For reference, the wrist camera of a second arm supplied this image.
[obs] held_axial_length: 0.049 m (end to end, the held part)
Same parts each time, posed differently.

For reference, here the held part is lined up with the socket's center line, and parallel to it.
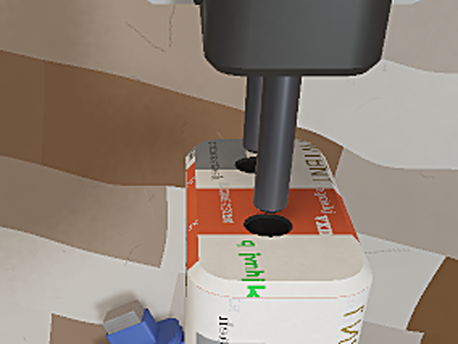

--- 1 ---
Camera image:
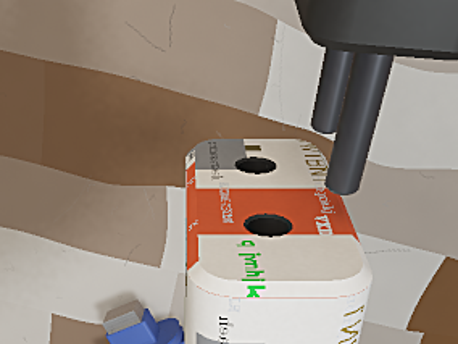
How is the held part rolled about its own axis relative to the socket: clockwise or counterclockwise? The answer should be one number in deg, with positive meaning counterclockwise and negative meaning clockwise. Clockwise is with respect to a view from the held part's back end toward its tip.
-2.9
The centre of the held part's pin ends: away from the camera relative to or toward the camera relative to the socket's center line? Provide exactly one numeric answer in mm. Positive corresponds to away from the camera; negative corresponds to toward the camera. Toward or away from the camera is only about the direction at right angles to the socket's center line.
2.1
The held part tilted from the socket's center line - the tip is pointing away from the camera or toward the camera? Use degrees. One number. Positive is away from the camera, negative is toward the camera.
1.0
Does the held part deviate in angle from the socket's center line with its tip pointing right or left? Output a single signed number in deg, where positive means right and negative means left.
-4.0

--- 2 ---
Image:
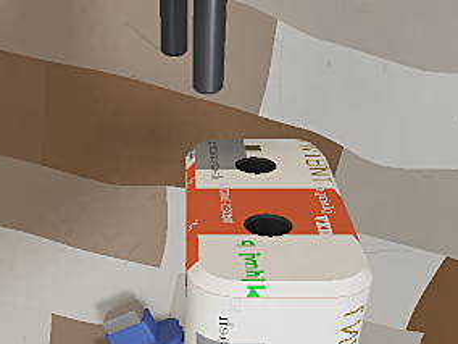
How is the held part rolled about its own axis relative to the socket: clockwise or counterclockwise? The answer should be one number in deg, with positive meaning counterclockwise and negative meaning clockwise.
14.9
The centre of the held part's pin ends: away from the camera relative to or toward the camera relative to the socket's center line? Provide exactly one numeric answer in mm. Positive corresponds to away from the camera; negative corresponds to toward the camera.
17.7
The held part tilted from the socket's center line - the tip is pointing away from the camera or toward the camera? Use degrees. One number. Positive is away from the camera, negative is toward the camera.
0.0
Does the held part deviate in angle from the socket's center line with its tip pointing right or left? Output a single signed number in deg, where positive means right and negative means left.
0.0

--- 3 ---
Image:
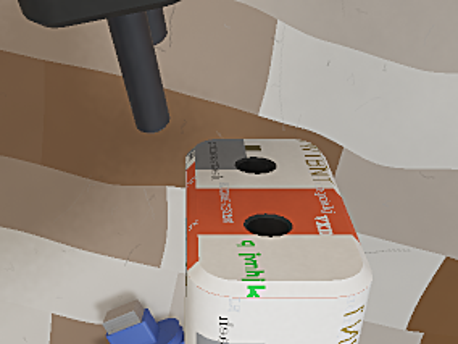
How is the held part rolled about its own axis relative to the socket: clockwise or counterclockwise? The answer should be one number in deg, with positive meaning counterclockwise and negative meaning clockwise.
0.0
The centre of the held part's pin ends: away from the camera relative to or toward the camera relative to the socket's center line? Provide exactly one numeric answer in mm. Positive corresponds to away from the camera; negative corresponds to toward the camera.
3.9
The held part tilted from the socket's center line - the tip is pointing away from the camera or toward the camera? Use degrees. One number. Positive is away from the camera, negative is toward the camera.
17.0
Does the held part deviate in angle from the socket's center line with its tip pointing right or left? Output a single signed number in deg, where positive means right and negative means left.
9.6

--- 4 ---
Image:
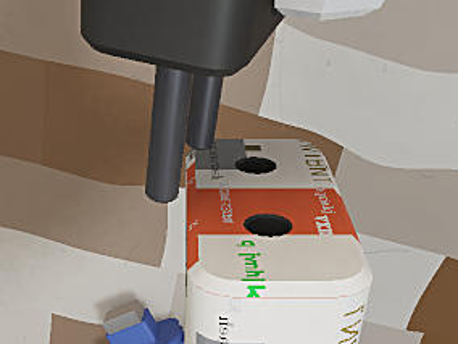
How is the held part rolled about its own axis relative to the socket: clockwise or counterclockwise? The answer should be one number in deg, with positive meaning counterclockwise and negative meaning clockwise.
-16.1
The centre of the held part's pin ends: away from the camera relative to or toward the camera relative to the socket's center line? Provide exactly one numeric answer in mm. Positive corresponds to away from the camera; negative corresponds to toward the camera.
0.8
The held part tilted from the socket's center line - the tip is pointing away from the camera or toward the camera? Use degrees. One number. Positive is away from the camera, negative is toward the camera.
0.2
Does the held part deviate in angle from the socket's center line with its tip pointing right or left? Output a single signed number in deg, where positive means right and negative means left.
-6.8

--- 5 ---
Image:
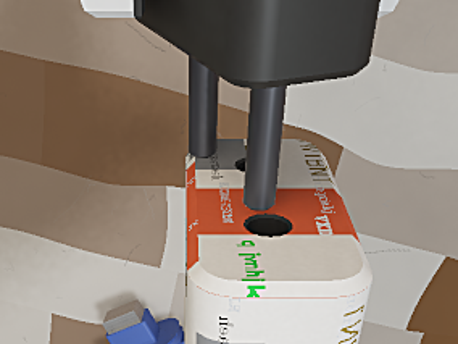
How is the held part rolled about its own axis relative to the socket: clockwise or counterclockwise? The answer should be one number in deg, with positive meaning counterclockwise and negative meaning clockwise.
22.6
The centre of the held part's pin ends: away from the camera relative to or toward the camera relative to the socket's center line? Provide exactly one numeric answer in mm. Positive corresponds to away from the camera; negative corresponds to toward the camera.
4.1
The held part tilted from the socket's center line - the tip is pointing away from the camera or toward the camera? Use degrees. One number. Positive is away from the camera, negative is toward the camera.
0.0
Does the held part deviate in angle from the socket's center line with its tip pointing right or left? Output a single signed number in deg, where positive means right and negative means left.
0.0

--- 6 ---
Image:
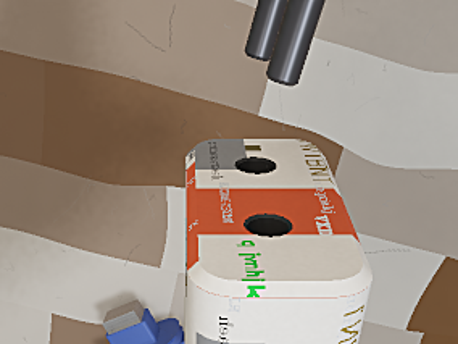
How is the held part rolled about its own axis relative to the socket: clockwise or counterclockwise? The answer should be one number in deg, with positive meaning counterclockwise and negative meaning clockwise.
3.0
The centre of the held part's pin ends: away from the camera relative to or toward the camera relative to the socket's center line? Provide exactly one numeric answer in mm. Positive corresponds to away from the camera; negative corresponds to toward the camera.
10.9
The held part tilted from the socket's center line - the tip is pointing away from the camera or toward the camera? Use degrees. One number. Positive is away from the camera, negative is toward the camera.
-9.3
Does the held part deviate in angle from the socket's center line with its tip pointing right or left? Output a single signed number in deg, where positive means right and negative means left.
-13.3

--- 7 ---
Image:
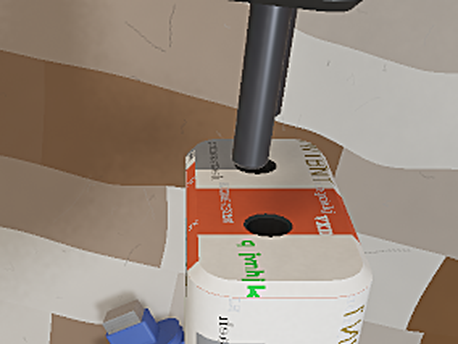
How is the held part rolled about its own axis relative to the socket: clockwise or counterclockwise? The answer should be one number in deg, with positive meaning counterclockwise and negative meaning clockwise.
-11.4
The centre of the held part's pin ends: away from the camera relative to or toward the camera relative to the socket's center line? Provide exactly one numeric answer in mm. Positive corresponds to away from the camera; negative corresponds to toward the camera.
-1.8
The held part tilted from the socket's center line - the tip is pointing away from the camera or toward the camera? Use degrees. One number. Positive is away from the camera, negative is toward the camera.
-1.5
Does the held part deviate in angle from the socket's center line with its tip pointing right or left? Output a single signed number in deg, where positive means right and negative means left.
-3.8
